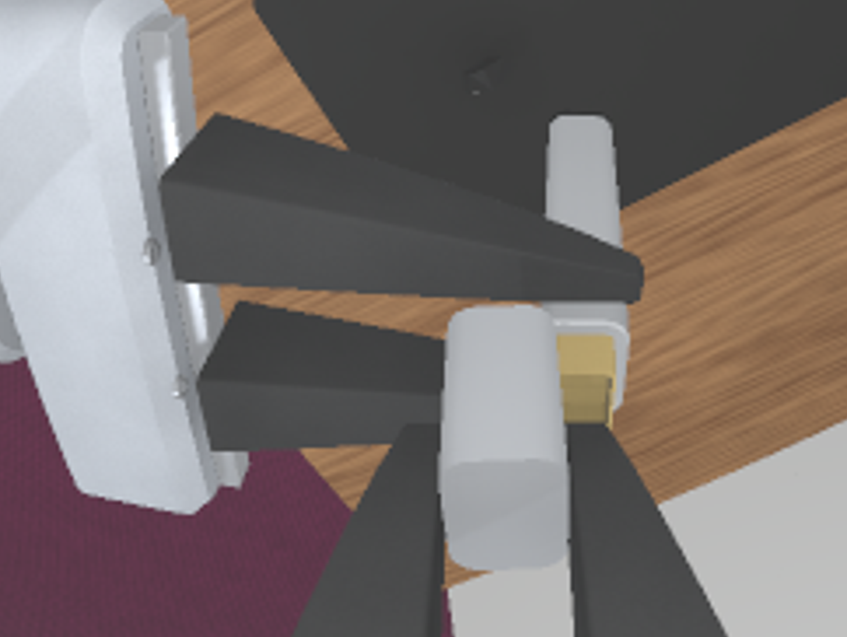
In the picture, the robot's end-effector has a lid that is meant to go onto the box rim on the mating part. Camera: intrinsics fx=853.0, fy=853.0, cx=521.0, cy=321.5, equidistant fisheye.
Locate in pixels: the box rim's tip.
(582, 407)
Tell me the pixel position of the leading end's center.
(502, 363)
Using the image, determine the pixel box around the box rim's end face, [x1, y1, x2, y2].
[550, 368, 617, 442]
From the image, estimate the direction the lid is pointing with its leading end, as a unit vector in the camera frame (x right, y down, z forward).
[-0.03, -0.61, 0.79]
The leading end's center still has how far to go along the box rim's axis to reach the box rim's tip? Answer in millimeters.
1.7 mm
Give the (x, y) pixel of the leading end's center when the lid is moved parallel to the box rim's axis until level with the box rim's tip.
(503, 356)
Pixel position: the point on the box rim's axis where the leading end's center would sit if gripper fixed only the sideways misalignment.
(582, 414)
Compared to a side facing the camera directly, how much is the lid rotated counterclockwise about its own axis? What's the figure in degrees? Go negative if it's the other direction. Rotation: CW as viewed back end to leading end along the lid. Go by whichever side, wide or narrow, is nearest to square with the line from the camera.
2
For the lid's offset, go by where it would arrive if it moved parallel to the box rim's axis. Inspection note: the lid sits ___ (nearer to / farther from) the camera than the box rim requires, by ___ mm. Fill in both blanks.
Nearer to, 11.1 mm
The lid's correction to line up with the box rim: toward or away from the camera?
Away
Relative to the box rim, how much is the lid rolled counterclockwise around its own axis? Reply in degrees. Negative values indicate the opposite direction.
2
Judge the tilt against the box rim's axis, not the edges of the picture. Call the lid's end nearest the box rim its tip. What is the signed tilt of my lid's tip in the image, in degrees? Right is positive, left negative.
-5°
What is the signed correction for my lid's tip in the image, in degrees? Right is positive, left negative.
5°
